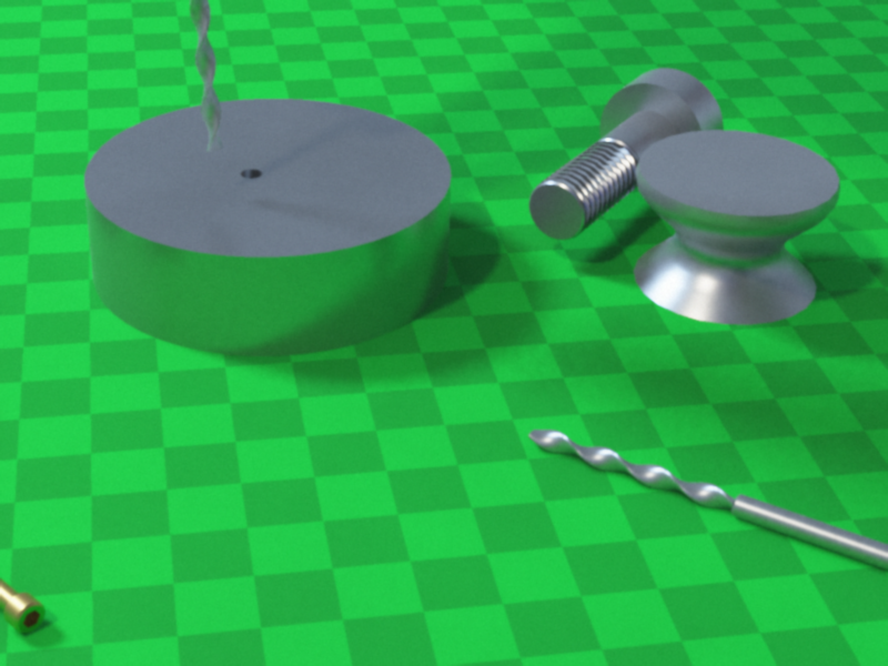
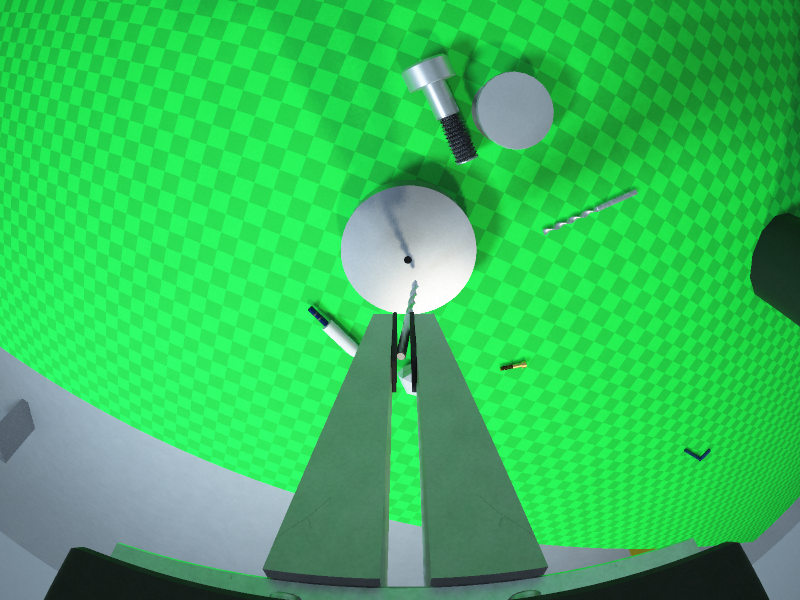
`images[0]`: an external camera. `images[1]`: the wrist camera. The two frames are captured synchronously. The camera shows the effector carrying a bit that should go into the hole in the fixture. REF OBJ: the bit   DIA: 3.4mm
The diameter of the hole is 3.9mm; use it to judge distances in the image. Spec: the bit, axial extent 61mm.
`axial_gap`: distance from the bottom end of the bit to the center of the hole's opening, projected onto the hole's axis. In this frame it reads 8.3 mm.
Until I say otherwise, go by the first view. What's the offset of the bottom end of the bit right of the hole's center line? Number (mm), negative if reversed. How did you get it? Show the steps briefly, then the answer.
Leading end at [215, 149], hole at [251, 173]
Gap along the axis ≈ 8.3 mm
Pushed straight in, it lands at [217, 192]
Its miss has a component of 35.0 px left
Scale that way ≈ 5.73 px/mm
Offset = 35.0 / 5.73 = 6.1 mm
Answer: -6.1
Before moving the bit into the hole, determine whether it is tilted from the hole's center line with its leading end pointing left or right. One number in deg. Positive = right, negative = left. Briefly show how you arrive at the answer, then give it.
Leading end at [215, 149]
20 mm back along its center line: [202, 35]
If it were straight, that would be at [210, 38]
The difference has a component of 7.4 px left
At about 6.09 px/mm, that's 7.4 / 6.09 = 1.2 mm
Its rear end leans asin(1.2 / 20) = 3° that way, so its leading end points right
Answer: +3
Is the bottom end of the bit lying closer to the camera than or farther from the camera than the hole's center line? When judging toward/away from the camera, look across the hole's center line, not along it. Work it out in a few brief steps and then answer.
The first view: leading end at [215, 149], hole at [251, 173]
The second view: leading end at [415, 283], hole at [407, 259]
Let g be the gap along the axis, d the offset away from the first view's camera, and s the offset to the right in the first view
s ≈ -6.1 mm
In the first view it looks 4.4 mm out along the axis: 0.9 g + 0.43 d = 4.4
In the second view it looks 3.2 mm across the axis (right is positive): -0.87 d + 0.49 s = 3.2
Solving: g = 8.3 mm, d = -7.1 mm
Answer: closer
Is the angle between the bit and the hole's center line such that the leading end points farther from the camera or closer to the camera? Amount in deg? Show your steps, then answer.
Leading end at [215, 149]
20 mm back along its center line: [202, 35]
If it were straight, that would be at [210, 38]
The difference has a component of 4.4 px farther from the camera
At about 2.2 px/mm, that's 4.4 / 2.2 = 2.0 mm
Its rear end leans asin(2.0 / 20) = 6° that way, so its leading end points closer to the camera
Answer: closer, 6°
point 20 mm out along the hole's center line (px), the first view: [247, 68]
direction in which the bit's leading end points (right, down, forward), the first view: [0.05, 0.90, 0.43]
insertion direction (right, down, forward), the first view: [-0.03, 0.86, 0.51]
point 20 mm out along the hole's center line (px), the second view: [408, 275]
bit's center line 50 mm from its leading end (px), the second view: [404, 338]
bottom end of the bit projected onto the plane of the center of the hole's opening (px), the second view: [415, 276]
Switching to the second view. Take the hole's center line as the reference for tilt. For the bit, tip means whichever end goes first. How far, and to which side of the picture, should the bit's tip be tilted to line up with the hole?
7° to the left
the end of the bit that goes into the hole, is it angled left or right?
right
